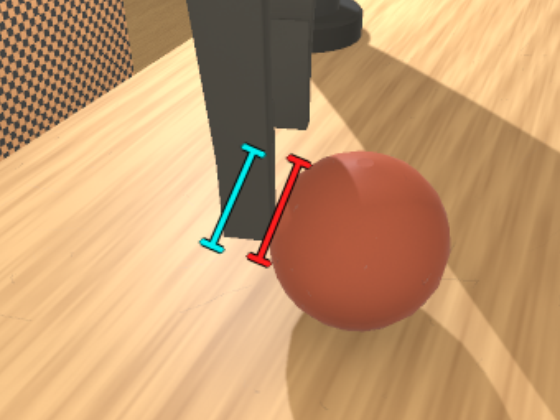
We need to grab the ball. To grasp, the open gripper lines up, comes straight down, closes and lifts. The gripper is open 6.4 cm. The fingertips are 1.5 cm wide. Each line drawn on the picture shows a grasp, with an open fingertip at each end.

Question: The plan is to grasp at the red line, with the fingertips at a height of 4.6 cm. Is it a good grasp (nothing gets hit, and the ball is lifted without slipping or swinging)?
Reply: No.
